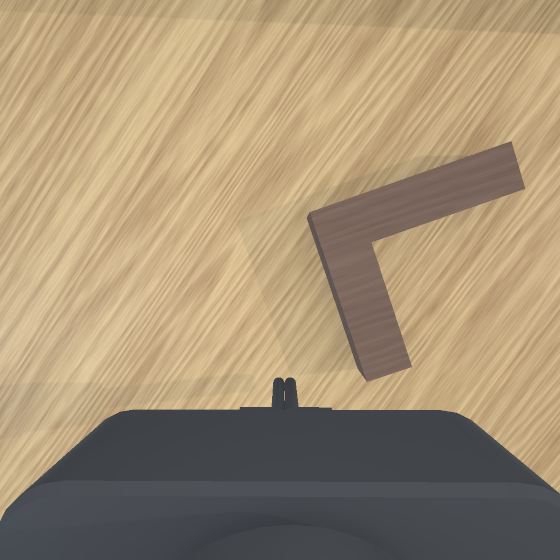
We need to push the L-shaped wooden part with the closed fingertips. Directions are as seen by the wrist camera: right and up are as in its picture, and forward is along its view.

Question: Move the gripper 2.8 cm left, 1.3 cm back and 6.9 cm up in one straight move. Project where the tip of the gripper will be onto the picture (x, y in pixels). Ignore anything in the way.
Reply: (225, 250)

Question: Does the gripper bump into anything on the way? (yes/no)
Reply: no
